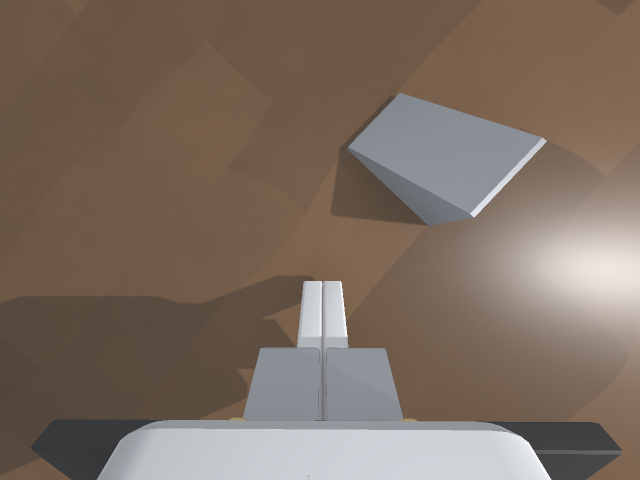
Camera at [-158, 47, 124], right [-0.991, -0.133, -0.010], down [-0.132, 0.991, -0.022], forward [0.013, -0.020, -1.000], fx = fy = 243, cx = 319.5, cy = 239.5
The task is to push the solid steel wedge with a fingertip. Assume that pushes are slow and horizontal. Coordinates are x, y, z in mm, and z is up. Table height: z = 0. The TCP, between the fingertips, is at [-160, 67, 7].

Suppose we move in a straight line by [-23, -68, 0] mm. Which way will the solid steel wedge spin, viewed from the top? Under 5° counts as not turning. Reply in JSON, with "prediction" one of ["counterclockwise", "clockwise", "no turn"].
{"prediction": "clockwise"}
